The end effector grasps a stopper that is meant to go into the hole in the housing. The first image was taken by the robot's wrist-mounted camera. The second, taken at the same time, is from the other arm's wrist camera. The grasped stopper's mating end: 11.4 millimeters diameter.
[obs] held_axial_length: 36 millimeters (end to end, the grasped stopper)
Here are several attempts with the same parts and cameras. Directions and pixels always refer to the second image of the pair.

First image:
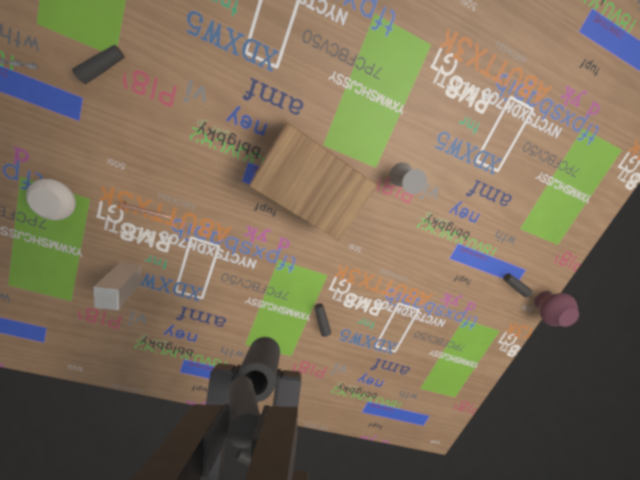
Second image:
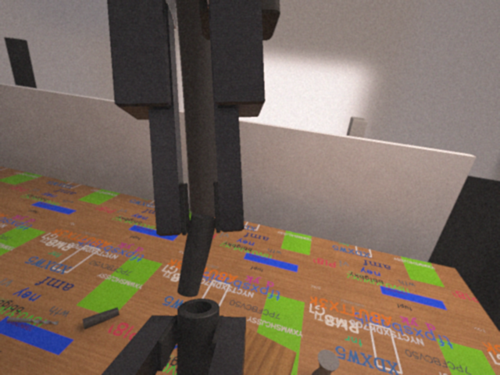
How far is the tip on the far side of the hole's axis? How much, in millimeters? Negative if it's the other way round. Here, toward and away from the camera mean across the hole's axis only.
1.6

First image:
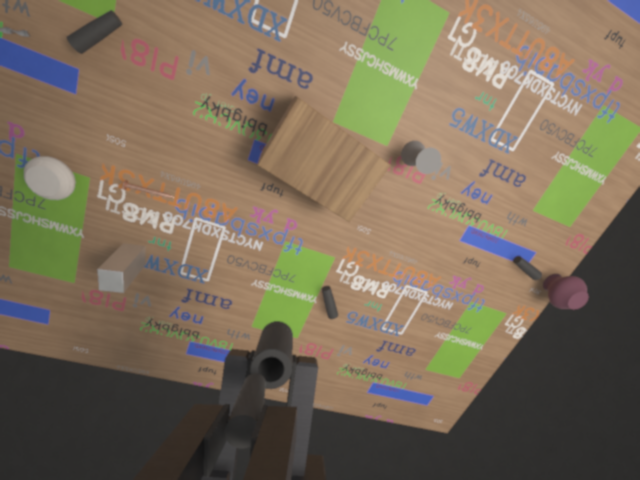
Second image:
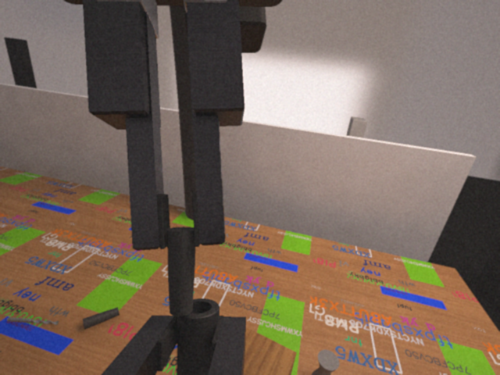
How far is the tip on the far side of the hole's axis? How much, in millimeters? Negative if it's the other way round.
-5.0
